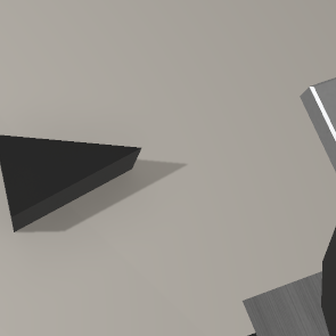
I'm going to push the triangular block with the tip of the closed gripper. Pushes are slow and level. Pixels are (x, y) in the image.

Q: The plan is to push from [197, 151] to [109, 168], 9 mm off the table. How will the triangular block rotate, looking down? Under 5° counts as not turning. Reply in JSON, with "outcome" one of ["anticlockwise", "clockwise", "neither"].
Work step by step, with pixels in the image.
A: In the image, it goes mostly left.
The center of mass is at [48, 176]. Projected to the push's height, it's at [48, 181].
The push's line passes through the center of mass.
Pushing left, through the center of mass, slides it with almost no turn.
Answer: {"outcome": "neither"}
